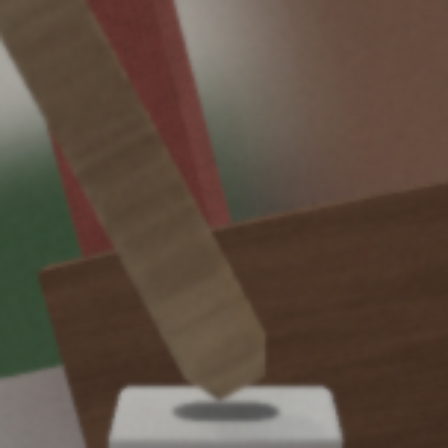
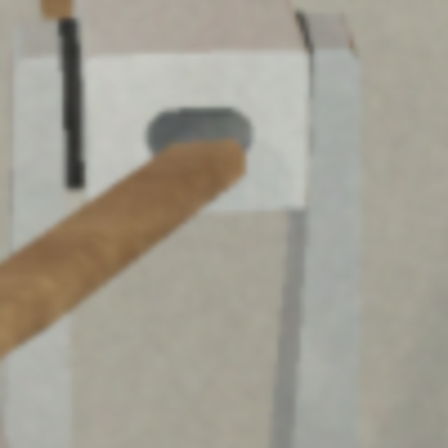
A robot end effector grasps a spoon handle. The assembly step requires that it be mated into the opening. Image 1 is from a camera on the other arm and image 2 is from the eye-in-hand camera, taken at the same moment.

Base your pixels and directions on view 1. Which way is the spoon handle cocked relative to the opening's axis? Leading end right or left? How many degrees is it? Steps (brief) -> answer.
Leading end at [241, 387]
30 mm back along its center line: [115, 152]
If it were straight, that would be at [242, 121]
The difference has a component of 128.4 px left
At about 9.13 px/mm, that's 128.4 / 9.13 = 14.1 mm
Its tail end leans asin(14.1 / 30) = 28° that way, so its leading end points right
Final answer: Right, 28°

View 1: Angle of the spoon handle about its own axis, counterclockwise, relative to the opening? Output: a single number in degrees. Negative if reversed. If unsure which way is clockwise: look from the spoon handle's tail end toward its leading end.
13

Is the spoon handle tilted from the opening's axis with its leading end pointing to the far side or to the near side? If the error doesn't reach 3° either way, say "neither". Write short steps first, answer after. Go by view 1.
If it were straight, the spoon handle would be seen about 73° from end-on
It's seen about 82° from end-on
Its tail end leans 82 - 73 = 9° to the far side, so its leading end points to the near side
Final answer: Near side

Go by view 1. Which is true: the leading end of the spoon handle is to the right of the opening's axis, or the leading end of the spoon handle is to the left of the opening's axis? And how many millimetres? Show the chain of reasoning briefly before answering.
Leading end at [241, 387], opening at [225, 411]
Gap along the axis ≈ 3.1 mm
Pushed straight in, it lands at [241, 413]
Its miss has a component of 15.7 px right
Scale that way ≈ 8.73 px/mm
Offset = 15.7 / 8.73 = 1.8 mm
Final answer: Right, 1.8 mm
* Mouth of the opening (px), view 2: [199, 135]
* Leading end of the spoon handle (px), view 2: [217, 153]
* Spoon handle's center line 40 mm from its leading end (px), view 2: [58, 269]
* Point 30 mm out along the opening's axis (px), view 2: [225, 264]
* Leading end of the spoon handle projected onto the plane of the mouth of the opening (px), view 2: [215, 141]
